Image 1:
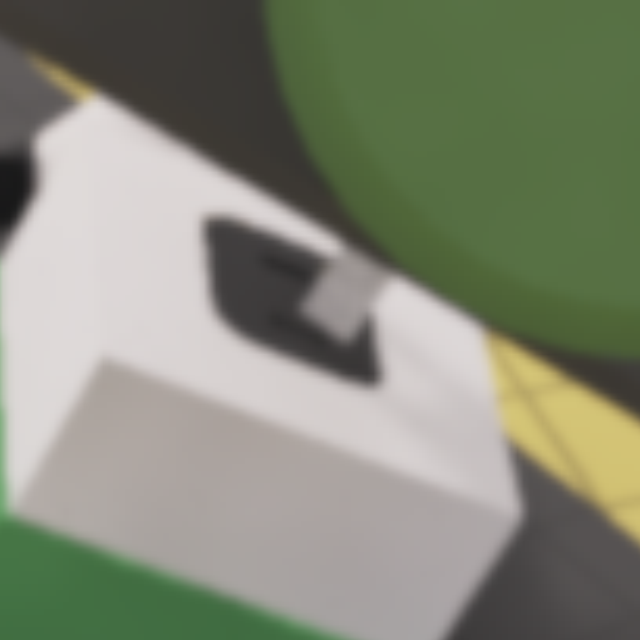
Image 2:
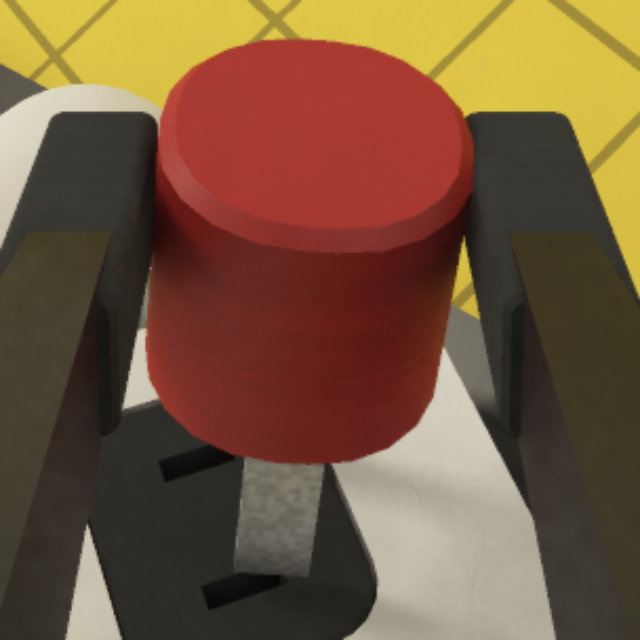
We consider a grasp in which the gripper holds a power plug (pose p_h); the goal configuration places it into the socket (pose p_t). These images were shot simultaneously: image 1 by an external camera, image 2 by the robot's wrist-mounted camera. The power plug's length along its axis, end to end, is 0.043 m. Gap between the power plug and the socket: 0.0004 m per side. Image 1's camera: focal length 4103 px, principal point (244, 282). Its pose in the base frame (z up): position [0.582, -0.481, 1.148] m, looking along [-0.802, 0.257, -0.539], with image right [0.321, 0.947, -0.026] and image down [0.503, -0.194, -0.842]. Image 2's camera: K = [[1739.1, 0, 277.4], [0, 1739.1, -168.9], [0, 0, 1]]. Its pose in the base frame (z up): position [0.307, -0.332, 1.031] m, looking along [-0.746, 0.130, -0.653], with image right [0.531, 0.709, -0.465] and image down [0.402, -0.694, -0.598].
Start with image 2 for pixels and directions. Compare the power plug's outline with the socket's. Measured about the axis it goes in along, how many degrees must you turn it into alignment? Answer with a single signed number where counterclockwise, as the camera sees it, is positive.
+20 degrees
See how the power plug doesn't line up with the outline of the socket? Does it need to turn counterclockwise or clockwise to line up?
counterclockwise
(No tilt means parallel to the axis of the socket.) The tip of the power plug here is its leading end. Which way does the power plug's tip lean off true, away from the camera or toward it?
Toward
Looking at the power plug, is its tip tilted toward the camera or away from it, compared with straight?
toward
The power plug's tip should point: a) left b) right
b
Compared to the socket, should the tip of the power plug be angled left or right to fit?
Right.
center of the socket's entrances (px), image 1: (292, 298)
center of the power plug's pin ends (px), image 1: (332, 309)
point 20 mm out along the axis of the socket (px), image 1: (376, 159)
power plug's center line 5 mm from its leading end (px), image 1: (357, 275)
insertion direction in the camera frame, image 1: [-0.46, 0.77, 0.45]
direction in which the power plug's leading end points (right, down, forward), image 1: [-0.56, 0.75, 0.35]
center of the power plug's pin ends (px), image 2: (271, 505)
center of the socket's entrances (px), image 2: (221, 520)
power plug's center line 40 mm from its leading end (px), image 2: (314, 159)
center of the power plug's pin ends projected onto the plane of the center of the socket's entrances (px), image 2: (271, 513)
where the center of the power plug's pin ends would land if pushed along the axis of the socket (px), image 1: (327, 316)
